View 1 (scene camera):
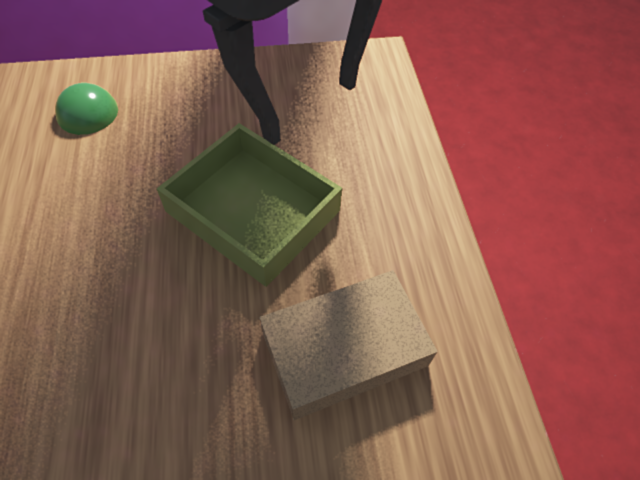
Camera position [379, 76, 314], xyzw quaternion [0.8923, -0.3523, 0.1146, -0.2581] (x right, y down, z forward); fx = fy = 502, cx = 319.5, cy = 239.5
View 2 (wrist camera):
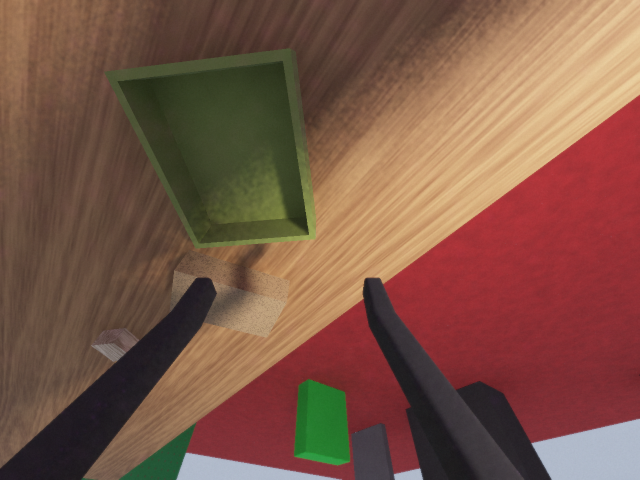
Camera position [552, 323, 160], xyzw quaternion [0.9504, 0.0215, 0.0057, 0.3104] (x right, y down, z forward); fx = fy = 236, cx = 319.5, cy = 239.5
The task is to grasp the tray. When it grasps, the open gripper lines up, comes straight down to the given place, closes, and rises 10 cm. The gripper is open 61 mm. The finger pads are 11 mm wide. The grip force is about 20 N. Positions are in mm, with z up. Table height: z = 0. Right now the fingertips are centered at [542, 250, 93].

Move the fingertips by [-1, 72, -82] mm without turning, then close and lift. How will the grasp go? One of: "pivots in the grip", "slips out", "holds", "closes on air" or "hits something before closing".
hits something before closing

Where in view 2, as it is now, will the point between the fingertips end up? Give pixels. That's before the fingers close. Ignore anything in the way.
[299, 69]

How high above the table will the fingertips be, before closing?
11 mm
